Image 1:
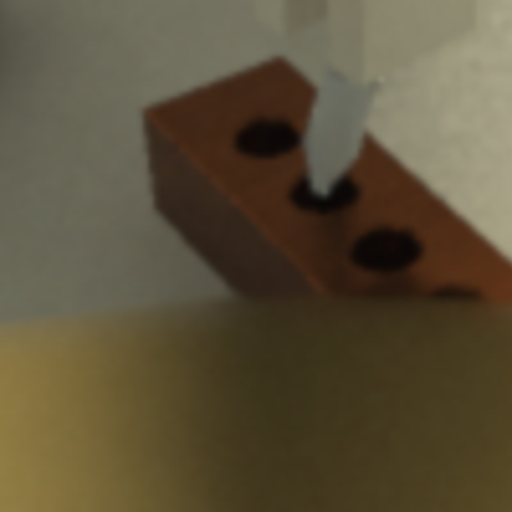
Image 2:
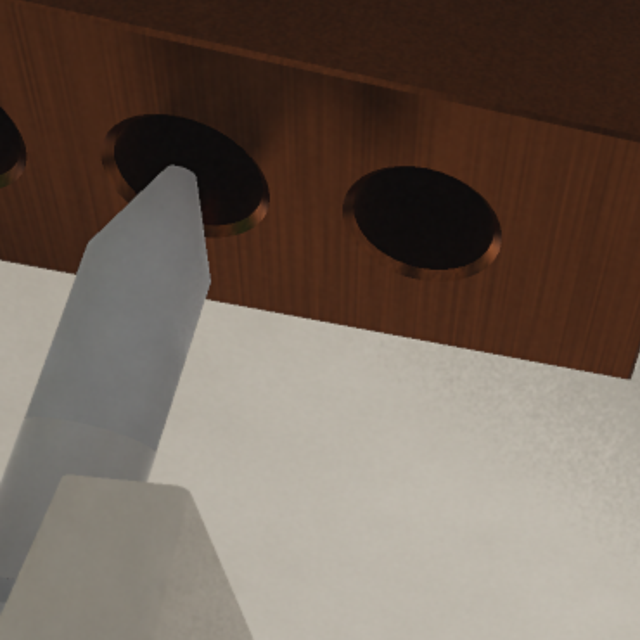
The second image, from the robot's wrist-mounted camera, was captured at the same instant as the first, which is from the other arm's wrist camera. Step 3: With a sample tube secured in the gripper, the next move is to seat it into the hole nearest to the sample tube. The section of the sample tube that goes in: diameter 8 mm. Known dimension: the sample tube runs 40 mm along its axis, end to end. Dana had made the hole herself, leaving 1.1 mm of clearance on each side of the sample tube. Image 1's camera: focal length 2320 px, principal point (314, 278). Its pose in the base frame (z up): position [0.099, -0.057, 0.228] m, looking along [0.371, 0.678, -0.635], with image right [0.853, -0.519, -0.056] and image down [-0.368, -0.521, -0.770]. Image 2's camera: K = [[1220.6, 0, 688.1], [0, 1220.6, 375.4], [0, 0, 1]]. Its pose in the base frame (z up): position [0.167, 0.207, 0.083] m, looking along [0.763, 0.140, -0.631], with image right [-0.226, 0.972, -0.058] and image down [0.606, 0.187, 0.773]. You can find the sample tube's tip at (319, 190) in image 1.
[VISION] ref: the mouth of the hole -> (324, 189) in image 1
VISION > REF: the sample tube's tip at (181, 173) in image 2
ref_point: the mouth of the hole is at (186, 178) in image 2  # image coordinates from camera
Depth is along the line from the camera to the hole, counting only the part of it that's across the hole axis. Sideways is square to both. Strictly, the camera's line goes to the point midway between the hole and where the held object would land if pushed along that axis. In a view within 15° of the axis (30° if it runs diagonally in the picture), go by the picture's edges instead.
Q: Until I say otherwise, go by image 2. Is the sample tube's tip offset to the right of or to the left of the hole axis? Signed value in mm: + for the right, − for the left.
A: -0.5
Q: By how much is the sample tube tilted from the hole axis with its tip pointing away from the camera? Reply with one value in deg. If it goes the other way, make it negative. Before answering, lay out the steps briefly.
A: If it were straight, the sample tube would be seen about 48° from end-on
It's seen about 66° from end-on
Its back end leans 66 - 48 = 18° further from the camera, so its tip points nearer to the camera
So: -18
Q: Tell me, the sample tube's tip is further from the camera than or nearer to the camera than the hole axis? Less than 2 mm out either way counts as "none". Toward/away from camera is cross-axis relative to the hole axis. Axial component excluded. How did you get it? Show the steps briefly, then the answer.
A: Image 2: tip at (181, 173), hole at (186, 178)
Image 1: tip at (319, 190), hole at (324, 189)
Let g be the gap along the axis, d the offset away from image 2's camera, and s the offset to the right in image 2
s ≈ -0.5 mm
In image 2 it looks -0.2 mm out along the axis: 0.74 g + 0.67 d = -0.2
In image 1 it looks -0.8 mm across the axis (right is positive): 0.99 d - 0.14 s = -0.8
Solving: g = 0.5 mm, d = -0.9 mm
So: none
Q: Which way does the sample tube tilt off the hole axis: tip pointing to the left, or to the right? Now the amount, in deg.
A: left, 6 degrees
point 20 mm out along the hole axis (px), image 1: (316, 78)
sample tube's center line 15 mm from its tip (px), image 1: (344, 101)
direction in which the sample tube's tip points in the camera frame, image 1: [-0.24, 0.84, 0.49]
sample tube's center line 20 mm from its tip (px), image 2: (89, 442)
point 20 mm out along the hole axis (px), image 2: (81, 400)
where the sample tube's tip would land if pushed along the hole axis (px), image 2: (183, 168)
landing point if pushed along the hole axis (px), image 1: (319, 192)
